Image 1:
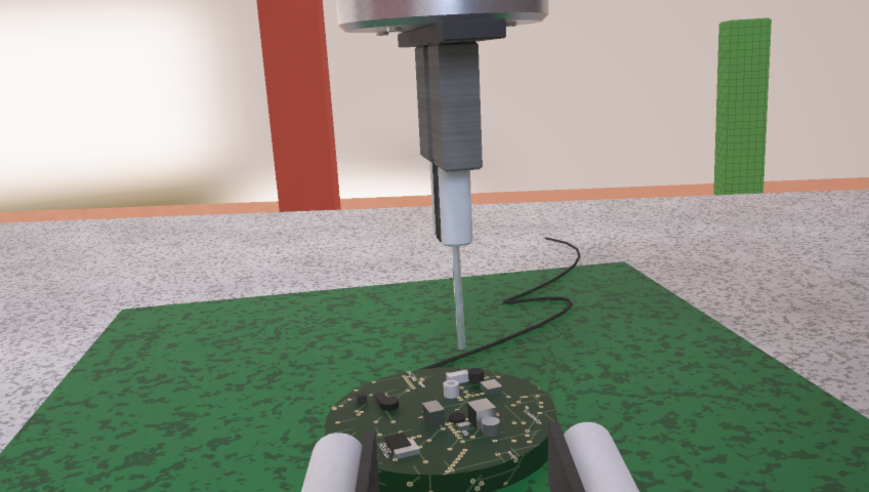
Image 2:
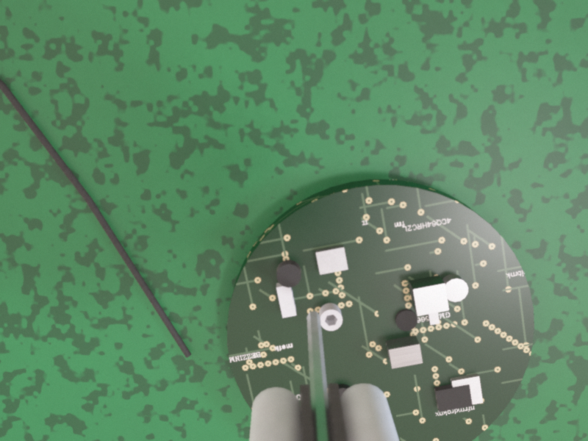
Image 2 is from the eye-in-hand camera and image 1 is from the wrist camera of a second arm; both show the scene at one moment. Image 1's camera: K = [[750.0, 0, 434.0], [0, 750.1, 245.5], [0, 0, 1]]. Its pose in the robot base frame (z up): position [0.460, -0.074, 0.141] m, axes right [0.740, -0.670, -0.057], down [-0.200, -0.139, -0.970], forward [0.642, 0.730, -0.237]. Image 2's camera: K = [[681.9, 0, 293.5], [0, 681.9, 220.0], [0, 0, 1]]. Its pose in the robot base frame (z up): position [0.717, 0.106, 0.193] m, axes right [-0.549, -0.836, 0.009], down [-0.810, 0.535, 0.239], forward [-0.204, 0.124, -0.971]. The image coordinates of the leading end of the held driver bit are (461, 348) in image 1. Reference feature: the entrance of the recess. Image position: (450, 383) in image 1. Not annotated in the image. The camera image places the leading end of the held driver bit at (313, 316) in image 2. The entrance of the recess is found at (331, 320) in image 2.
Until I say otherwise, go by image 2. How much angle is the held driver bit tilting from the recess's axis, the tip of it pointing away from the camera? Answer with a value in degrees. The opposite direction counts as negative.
0
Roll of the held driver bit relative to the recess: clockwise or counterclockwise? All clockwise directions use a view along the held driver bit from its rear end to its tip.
Clockwise
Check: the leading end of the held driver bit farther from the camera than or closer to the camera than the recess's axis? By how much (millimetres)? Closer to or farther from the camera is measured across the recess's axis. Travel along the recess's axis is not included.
Closer, 6.8 mm
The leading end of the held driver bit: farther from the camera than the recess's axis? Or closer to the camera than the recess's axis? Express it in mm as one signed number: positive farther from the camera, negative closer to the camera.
-6.8
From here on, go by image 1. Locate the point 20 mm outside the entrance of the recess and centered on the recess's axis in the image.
(448, 337)
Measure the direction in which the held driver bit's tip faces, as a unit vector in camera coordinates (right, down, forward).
[0.07, 0.97, 0.23]
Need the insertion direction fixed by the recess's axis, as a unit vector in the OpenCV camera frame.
[0.06, 0.97, 0.24]
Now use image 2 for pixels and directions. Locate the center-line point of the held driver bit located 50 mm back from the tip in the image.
(320, 417)
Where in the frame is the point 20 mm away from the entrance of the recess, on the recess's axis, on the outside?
(336, 350)
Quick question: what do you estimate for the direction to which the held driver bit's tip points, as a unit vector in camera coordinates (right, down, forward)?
[0.00, -0.25, 0.97]
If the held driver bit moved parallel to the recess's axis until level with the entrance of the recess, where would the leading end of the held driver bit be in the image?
(311, 299)
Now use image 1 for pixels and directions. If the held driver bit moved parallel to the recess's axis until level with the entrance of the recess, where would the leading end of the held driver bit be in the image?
(463, 376)
